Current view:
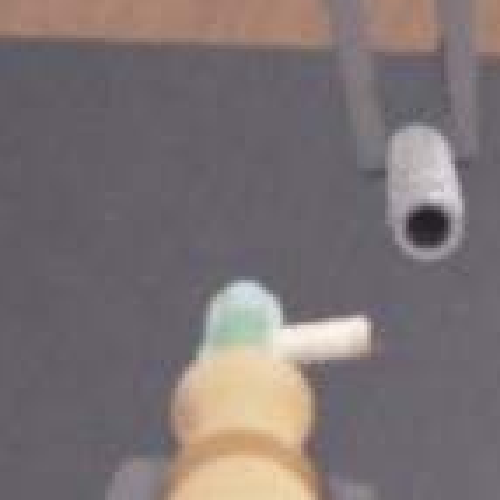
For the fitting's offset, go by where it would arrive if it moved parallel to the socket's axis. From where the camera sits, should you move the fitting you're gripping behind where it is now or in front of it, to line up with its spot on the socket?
In front

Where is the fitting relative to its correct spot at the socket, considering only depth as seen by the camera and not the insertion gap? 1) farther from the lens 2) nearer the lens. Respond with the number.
1

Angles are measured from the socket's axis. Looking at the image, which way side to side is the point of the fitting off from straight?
Left

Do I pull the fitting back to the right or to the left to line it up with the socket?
right

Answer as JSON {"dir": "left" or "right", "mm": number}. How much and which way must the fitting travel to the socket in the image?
{"dir": "right", "mm": 20.7}

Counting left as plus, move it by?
-20.7 mm

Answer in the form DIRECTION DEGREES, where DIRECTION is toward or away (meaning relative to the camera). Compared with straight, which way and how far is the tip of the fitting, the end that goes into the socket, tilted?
away 3

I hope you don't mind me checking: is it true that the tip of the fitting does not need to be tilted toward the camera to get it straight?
No

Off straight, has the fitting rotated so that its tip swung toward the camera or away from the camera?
Away from the camera
